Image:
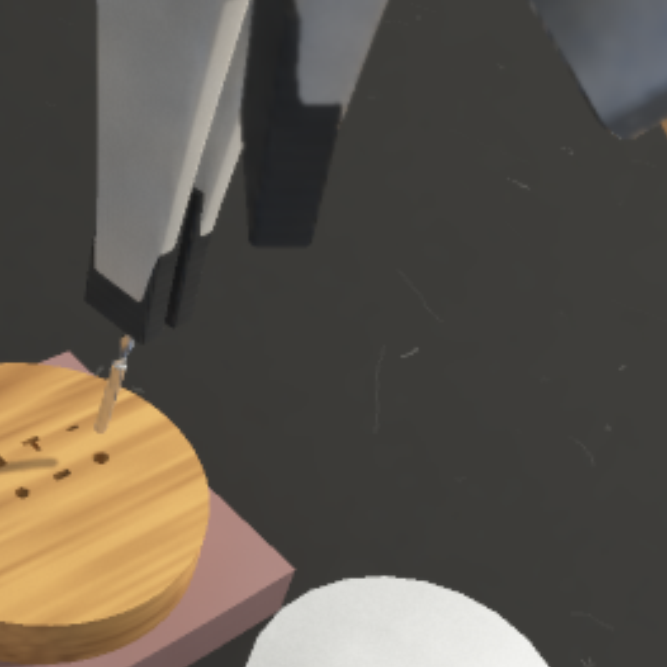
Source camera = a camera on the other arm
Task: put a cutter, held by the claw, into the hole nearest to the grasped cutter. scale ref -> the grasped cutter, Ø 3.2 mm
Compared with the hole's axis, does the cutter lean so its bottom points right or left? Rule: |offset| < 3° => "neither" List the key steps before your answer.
Bottom at [99, 429]
20 mm back along its center line: [117, 371]
If it were straight, that would be at [111, 366]
The difference has a component of 7.6 px right
At about 4.49 px/mm, that's 7.6 / 4.49 = 1.7 mm
Its rear end leans asin(1.7 / 20) = 5° that way, so its bottom points left
=> left
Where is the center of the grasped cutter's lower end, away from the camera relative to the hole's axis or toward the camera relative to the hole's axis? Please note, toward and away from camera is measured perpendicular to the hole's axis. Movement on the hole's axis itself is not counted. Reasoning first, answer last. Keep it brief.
Bottom at [99, 429], hole at [100, 457]
Gap along the axis ≈ 10.6 mm
Pushed straight in, it lands at [94, 460]
Its miss has a component of 4.2 px toward the camera
Scale that way ≈ 2.96 px/mm
Offset = 4.2 / 2.96 = 1.4 mm
=> toward
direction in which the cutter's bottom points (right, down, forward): [-0.21, 0.78, 0.59]
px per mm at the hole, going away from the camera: 2.9
